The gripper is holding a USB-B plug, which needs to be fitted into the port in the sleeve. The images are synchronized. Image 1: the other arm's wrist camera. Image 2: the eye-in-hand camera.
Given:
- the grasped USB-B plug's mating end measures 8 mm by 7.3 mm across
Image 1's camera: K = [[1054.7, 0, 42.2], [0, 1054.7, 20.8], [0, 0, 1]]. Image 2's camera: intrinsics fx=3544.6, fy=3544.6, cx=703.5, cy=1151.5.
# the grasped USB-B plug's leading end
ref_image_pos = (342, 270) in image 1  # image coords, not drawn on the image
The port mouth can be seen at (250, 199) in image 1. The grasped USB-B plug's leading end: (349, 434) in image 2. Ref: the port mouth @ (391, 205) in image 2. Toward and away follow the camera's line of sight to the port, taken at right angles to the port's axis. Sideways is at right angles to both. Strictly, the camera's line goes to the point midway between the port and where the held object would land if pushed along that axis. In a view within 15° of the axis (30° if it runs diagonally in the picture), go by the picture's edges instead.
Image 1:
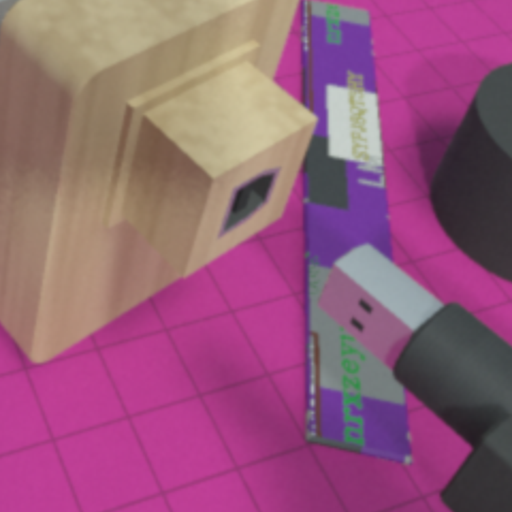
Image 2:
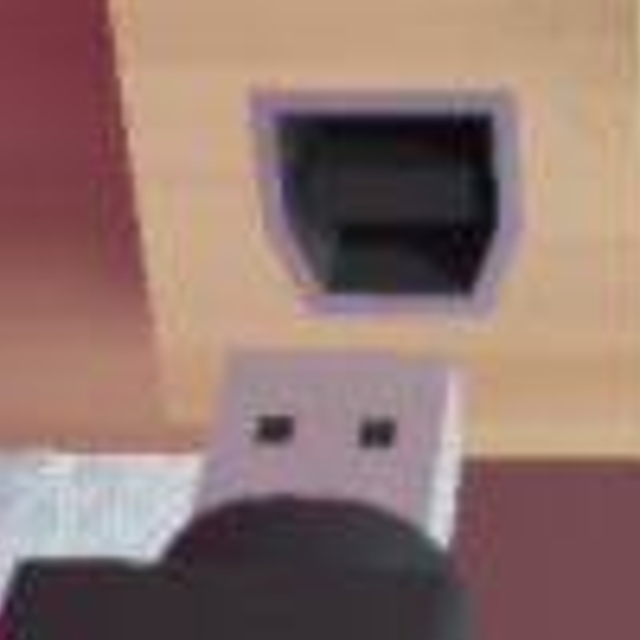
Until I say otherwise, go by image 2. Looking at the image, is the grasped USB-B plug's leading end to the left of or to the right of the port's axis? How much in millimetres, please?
right, 0.6 mm
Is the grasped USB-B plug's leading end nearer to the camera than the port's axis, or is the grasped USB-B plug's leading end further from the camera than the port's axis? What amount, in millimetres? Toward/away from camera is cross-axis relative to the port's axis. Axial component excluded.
further, 1.4 mm
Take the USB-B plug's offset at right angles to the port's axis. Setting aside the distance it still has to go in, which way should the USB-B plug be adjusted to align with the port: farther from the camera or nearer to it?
Nearer
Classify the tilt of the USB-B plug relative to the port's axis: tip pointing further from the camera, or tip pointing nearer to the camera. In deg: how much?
nearer, 1°
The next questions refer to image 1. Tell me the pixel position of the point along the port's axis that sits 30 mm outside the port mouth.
(435, 368)
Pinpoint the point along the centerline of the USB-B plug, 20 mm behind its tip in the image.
(481, 386)
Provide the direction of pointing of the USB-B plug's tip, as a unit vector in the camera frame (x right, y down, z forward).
[-0.62, -0.53, 0.58]
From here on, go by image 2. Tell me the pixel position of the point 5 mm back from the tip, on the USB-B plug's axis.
(335, 511)
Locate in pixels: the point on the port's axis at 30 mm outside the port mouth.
(281, 638)
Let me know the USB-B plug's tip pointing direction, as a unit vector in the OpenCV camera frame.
[0.03, -0.69, 0.73]
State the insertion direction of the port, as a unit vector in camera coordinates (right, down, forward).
[0.05, -0.67, 0.74]
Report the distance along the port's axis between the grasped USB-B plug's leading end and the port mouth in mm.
14.7 mm
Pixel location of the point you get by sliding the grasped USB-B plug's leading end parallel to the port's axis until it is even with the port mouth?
(397, 240)
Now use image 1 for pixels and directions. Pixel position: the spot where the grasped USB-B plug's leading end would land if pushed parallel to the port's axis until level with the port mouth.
(258, 193)
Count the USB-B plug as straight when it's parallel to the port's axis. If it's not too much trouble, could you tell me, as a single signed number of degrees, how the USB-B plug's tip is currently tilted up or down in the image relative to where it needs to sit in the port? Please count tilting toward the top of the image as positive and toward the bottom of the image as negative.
-2°
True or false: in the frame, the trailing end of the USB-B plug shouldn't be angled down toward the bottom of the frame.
False
